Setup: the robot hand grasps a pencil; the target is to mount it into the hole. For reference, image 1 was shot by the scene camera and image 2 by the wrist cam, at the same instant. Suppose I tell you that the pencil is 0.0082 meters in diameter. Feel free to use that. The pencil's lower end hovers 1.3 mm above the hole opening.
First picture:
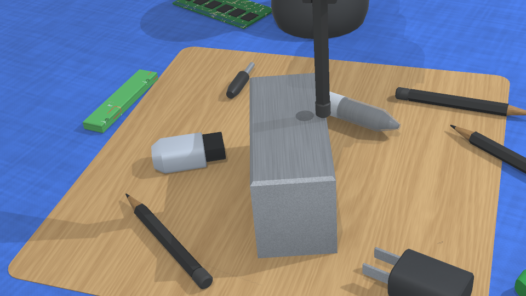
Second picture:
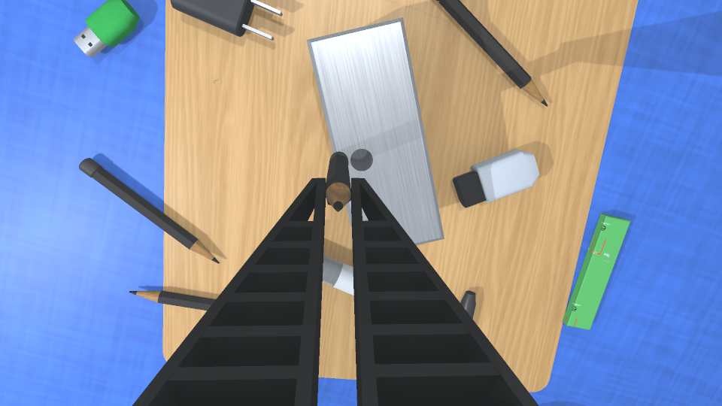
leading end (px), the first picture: (323, 114)
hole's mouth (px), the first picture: (304, 115)
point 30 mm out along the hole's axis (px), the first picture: (302, 67)
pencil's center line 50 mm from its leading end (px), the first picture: (320, 31)
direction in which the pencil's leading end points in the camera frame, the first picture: [0.07, 0.80, 0.60]
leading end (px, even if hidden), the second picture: (339, 160)
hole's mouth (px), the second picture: (361, 160)
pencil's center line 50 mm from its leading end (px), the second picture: (338, 180)
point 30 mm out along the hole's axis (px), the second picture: (365, 170)
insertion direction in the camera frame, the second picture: [-0.04, -0.23, 0.97]
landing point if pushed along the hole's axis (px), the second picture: (339, 160)
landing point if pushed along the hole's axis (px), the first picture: (323, 116)

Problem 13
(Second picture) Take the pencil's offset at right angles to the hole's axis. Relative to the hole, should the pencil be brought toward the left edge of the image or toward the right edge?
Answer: It should be brought toward the right edge.

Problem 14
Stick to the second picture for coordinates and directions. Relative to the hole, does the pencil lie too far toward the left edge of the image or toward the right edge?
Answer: It lies too far toward the left edge.

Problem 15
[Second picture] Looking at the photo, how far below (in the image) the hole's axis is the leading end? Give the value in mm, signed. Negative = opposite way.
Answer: 0.0

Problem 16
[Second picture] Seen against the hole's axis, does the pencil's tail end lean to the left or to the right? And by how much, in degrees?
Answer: 0°

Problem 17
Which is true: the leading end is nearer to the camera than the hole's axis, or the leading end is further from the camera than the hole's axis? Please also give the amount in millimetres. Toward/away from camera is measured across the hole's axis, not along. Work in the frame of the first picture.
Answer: nearer, 1.7 mm

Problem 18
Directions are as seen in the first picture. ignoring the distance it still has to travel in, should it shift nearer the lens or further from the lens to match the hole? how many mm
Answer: further from the lens, 1.7 mm
